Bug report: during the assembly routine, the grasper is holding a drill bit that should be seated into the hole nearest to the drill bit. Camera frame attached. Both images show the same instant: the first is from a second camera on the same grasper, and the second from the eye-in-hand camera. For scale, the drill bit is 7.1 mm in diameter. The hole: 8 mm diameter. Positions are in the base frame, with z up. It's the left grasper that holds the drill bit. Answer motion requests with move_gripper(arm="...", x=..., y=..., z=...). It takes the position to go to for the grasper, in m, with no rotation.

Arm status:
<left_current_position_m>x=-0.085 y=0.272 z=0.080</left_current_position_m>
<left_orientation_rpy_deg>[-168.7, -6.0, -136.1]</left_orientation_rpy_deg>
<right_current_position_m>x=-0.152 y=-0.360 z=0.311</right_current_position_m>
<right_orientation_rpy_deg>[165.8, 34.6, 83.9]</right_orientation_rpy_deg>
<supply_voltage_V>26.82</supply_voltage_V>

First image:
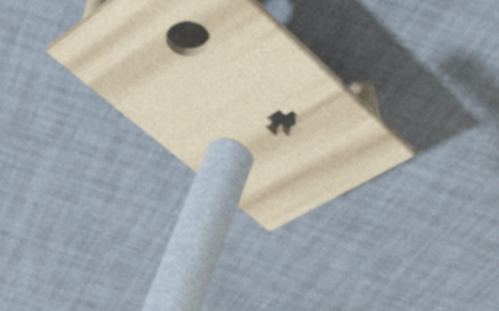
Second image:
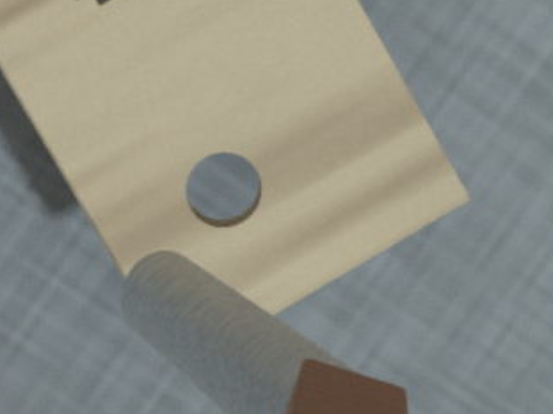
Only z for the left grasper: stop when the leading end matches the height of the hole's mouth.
move_gripper(arm="left", x=-0.085, y=0.272, z=0.053)

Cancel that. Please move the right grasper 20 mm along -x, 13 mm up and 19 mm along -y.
move_gripper(arm="right", x=-0.172, y=-0.379, z=0.324)
